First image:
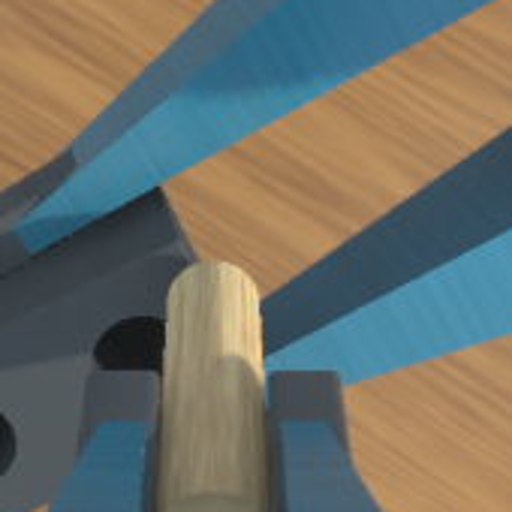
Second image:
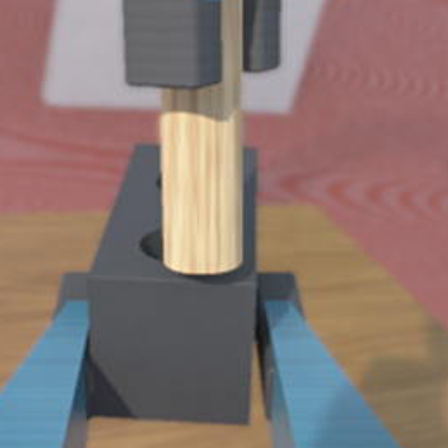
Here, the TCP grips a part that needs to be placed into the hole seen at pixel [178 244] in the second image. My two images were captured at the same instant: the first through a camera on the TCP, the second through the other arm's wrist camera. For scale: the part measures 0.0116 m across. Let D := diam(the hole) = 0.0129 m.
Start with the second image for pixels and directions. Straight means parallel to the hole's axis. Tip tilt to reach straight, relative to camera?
10° away from the camera.
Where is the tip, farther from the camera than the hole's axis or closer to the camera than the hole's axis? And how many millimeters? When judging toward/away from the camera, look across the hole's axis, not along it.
closer, 12 mm
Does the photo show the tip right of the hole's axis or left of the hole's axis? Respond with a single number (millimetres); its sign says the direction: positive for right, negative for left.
4
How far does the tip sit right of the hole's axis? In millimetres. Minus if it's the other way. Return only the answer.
4
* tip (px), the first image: [213, 301]
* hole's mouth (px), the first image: [140, 361]
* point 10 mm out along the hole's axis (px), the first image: [149, 394]
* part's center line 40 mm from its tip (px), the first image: [213, 487]
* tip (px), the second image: [203, 260]
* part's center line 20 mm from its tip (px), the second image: [201, 128]
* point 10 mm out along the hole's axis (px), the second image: [178, 188]
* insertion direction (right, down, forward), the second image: [0.00, 0.90, 0.43]
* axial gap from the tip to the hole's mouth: 4 mm
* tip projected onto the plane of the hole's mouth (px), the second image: [202, 282]
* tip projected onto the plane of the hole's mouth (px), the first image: [208, 290]
